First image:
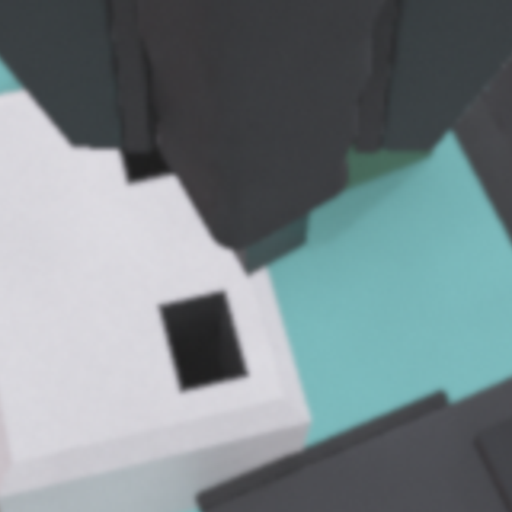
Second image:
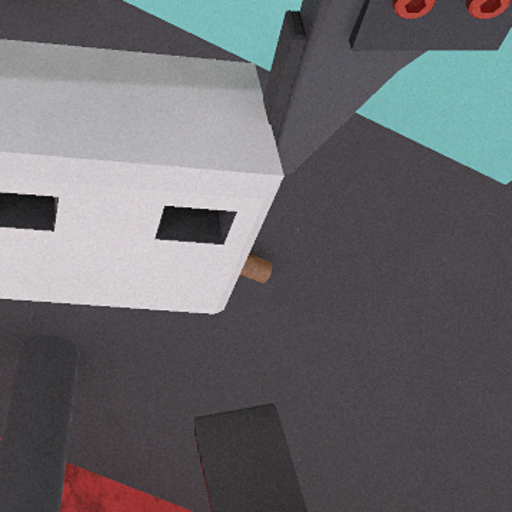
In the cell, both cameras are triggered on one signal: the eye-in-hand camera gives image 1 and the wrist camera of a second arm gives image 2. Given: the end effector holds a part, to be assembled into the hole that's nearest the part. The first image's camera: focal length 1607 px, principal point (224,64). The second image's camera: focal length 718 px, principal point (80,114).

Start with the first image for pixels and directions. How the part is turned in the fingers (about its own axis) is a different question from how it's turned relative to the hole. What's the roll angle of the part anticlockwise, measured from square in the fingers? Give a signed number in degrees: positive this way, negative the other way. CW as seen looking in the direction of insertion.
30
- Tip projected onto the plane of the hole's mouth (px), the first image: (237,335)
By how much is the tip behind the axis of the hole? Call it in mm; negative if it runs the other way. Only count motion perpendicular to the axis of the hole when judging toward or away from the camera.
0.9
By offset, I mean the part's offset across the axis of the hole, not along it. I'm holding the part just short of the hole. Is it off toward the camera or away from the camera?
It's off away from the camera.
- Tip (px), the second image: (233,418)
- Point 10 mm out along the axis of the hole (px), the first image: (205,303)
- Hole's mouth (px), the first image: (203,340)
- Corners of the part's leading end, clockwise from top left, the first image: (202,198), (257,168), (303,244), (247,276)
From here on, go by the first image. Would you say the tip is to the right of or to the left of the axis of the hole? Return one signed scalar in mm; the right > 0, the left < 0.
3.4
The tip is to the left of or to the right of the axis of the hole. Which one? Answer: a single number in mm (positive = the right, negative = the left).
3.4
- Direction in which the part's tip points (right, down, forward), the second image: [-0.13, -0.75, 0.65]
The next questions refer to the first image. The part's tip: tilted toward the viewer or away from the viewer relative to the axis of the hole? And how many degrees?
Away, 10 deg
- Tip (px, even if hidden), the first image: (252,221)
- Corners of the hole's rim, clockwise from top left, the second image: (165,206), (236,212), (223,244), (155,238)
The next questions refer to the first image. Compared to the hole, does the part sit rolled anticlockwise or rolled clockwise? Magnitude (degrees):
Anticlockwise, 15 deg
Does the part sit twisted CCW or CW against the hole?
It sits twisted 15° CCW.
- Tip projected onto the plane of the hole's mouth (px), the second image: (203,209)
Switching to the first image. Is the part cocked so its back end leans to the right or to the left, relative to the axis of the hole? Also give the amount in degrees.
Left, 2 deg
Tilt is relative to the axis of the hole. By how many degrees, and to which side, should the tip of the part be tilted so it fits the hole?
2° to the left
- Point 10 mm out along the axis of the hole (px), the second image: (203,289)
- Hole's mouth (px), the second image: (195,225)
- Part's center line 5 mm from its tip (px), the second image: (246,470)
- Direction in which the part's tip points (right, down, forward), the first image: [0.01, 0.35, 0.94]
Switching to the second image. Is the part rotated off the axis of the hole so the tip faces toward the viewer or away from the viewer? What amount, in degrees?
Toward, 8 deg
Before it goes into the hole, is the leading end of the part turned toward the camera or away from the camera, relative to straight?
toward
